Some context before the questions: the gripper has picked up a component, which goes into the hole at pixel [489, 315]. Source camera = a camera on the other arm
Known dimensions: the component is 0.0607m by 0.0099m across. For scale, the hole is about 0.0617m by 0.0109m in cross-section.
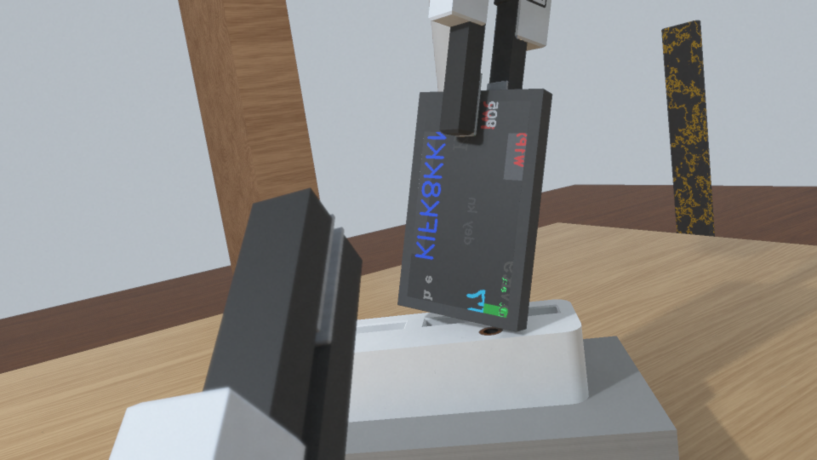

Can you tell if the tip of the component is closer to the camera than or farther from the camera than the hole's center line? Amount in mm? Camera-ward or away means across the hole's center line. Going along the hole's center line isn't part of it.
11.9 mm closer
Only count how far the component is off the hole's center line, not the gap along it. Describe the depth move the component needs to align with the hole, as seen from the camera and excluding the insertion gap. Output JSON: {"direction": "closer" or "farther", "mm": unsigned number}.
{"direction": "farther", "mm": 11.9}
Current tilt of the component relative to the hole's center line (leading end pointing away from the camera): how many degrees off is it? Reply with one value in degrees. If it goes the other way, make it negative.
-8
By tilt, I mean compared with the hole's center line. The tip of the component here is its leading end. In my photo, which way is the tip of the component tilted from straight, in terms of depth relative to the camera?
Toward the camera
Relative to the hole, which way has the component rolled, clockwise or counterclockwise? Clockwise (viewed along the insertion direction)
clockwise
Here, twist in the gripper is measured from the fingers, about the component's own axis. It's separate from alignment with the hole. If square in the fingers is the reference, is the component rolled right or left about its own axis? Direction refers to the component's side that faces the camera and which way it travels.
right
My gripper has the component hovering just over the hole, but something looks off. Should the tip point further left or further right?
Further right.
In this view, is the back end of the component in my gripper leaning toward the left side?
No
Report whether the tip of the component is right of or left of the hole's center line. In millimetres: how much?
14.2 mm left
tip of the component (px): (458, 316)
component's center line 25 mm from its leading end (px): (464, 260)
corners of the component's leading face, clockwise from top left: (397, 305), (409, 303), (526, 329), (516, 332)
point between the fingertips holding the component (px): (478, 138)
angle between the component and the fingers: 0°
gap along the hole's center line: 5.3 mm
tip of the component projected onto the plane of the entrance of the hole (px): (460, 327)
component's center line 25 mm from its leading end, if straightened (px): (451, 262)
